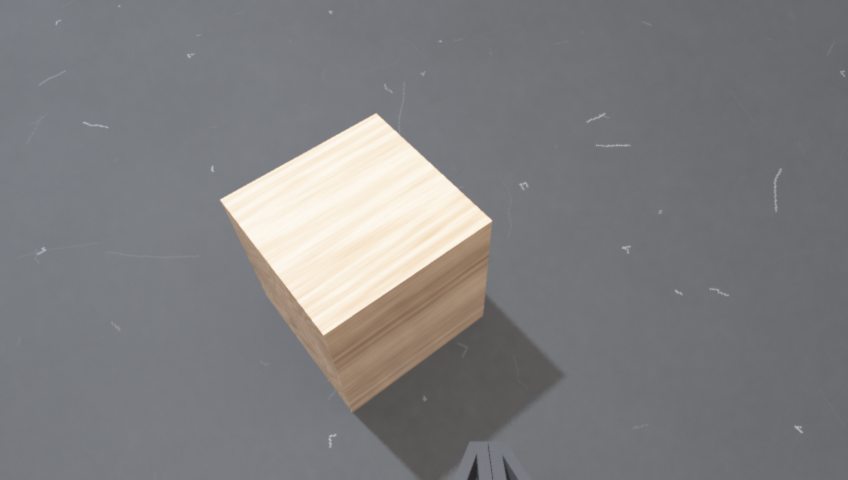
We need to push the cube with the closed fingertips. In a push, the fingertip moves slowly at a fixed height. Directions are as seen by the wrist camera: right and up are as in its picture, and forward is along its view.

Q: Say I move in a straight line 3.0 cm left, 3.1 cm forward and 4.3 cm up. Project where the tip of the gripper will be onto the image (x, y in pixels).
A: [379, 276]

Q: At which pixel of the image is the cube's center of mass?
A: [364, 263]

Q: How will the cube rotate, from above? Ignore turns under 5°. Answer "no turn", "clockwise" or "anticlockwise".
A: no turn

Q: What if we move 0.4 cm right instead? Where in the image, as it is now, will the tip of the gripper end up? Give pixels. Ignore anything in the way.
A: [505, 451]
